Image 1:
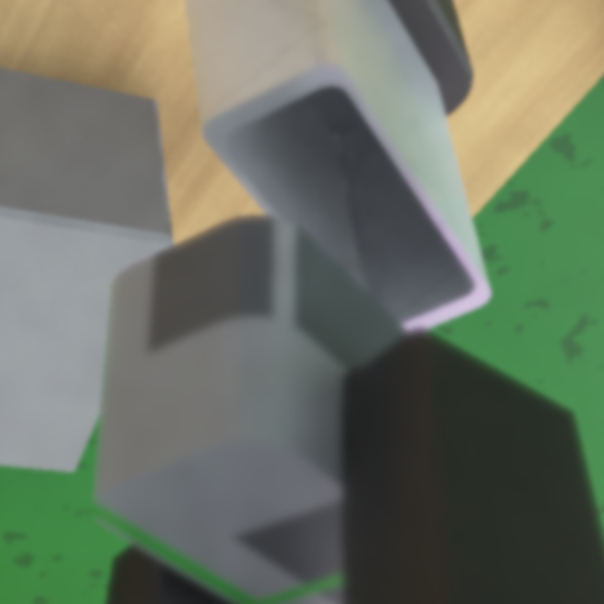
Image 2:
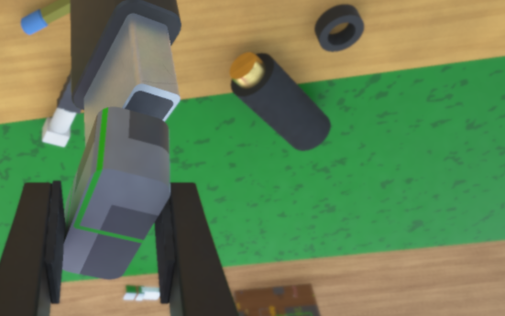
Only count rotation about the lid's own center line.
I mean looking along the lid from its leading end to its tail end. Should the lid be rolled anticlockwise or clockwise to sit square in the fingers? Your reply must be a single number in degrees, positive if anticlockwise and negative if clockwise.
-16.4
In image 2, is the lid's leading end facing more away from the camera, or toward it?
Away
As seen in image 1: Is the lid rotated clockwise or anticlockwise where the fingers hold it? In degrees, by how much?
Clockwise, 16.4 deg
